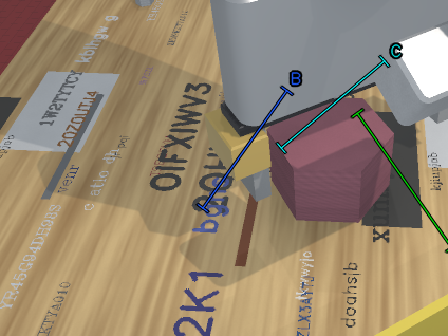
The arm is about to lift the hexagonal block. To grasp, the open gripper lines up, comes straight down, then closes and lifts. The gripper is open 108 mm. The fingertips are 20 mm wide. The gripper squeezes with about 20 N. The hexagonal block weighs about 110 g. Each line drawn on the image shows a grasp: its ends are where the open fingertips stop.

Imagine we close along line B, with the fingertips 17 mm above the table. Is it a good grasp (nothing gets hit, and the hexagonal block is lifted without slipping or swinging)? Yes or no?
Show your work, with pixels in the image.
Open fingertips: [202, 208] and [286, 90]
Way in: clear.
Between the pads: nothing. They close 7 mm to the side of it.
Answer: No
